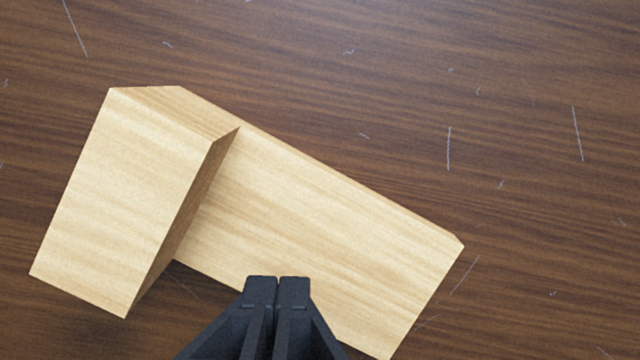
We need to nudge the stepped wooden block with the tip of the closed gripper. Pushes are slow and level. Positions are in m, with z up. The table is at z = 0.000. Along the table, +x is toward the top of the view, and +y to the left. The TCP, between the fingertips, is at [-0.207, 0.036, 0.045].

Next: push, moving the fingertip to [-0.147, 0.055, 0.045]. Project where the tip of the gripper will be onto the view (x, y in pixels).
[206, 111]

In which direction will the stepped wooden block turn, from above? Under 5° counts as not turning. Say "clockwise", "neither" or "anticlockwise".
anticlockwise

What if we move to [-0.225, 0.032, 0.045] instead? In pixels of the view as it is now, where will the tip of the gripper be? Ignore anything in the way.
[291, 352]

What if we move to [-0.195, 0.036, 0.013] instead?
[284, 232]
